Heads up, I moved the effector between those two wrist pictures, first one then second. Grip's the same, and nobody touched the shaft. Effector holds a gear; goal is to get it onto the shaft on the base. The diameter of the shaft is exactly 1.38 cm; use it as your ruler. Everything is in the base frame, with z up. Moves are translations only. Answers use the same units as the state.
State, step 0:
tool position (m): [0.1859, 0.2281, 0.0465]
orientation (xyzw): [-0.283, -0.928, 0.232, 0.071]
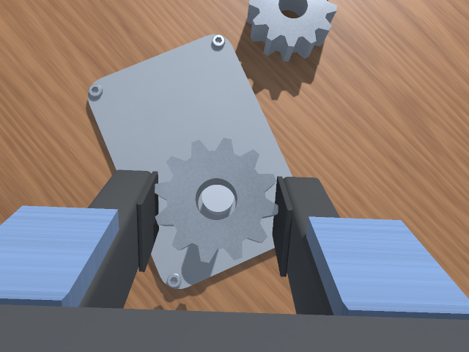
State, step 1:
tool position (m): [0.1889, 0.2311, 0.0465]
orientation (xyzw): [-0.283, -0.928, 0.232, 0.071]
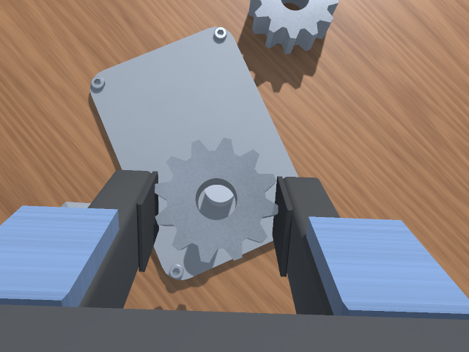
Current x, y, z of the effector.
[0.1889, 0.2311, 0.0465]
